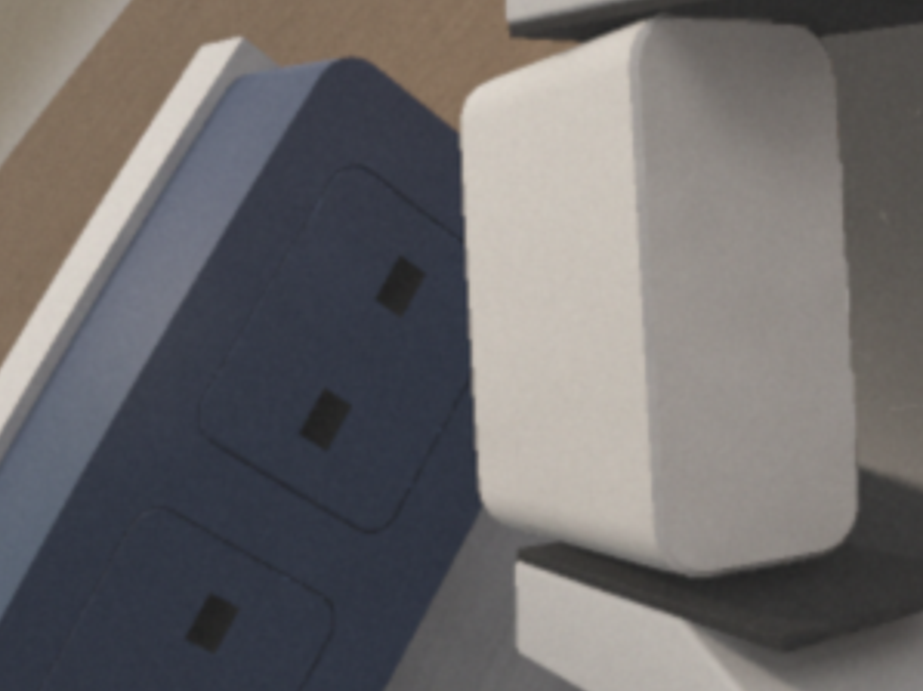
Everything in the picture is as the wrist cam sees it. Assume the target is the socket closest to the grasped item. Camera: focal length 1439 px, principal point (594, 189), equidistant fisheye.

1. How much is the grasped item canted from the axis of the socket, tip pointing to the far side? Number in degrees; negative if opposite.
+10

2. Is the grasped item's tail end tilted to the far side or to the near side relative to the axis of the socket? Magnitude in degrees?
Near side, 10 degrees

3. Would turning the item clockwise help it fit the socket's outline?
Yes.

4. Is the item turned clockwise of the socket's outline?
No.

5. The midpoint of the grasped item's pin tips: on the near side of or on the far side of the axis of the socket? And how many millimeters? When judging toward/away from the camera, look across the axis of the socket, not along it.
Near side, 10.3 mm
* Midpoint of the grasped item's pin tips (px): (486, 304)
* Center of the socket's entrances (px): (363, 352)
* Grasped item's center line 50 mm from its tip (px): (733, 292)
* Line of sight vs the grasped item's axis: 23 degrees
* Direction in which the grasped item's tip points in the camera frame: [-0.46, 0.09, 0.88]
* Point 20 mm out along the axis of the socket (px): (433, 368)
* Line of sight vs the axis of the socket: 28 degrees
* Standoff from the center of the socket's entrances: 46.2 mm
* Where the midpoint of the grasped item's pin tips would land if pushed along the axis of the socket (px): (310, 279)
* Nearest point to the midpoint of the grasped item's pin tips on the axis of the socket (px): (547, 393)
